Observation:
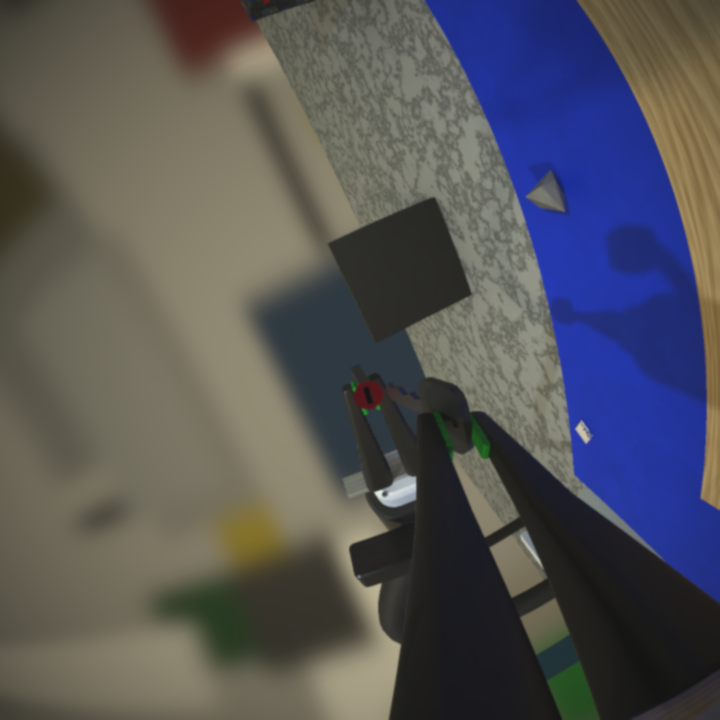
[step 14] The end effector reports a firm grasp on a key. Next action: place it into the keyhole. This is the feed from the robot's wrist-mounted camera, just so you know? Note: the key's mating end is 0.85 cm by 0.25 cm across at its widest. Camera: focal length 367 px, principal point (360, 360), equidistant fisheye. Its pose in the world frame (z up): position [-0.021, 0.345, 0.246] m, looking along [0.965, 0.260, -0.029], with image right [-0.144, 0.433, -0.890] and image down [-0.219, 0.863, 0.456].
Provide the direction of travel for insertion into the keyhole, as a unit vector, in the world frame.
[1.00, 0.00, 0.00]
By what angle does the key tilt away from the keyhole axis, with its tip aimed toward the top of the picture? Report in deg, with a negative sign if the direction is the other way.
-4
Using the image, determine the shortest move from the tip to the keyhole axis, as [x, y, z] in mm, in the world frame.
[0.0, -1.8, 9.9]
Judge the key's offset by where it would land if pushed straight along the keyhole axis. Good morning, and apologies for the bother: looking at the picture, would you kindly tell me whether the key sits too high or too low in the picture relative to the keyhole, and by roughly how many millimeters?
Too high, by 2.7 mm
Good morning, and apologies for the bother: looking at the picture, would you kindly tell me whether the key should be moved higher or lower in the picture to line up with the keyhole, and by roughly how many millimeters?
Lower, by 2.7 mm
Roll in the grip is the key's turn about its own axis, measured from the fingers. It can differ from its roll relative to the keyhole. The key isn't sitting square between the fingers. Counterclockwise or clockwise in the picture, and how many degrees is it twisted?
Counterclockwise, 16°
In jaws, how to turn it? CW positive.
+16°
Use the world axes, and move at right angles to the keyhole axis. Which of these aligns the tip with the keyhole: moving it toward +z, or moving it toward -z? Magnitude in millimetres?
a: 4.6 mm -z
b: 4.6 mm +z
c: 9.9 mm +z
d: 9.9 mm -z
c
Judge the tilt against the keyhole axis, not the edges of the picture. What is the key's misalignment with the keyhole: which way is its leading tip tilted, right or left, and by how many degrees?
Left, 14 degrees
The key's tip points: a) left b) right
a
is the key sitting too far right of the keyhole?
yes
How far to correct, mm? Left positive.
9.7 mm
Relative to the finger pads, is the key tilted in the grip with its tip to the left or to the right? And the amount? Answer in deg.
left, 24°
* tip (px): (388, 389)
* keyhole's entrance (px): (368, 395)
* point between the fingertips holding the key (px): (450, 417)
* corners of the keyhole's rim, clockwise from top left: (362, 387), (369, 385), (374, 402), (367, 404)
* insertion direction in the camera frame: [-0.15, -0.22, 0.97]
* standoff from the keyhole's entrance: 0.5 mm
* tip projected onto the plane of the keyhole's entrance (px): (388, 389)
